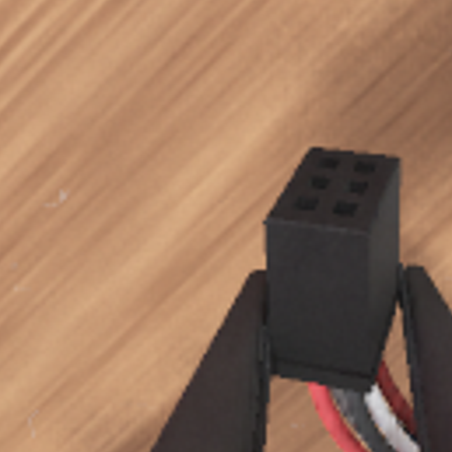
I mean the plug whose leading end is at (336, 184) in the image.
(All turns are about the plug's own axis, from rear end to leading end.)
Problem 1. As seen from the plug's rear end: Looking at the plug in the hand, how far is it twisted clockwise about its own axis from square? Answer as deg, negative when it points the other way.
-16.2
